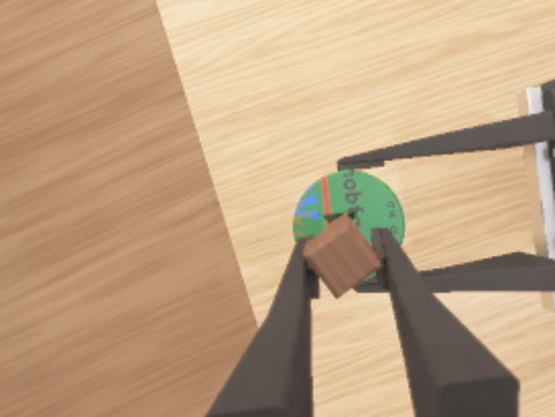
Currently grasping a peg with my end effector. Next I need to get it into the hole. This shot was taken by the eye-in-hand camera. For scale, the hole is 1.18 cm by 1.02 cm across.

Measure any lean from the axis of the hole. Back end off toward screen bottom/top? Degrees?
Toward screen bottom, 5.5°
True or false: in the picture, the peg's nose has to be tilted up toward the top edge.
False
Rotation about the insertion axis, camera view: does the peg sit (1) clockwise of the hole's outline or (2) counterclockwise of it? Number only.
2
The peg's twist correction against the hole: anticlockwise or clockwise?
The twist correction is clockwise.
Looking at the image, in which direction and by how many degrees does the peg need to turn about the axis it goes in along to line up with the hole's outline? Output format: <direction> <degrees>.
clockwise 29.6
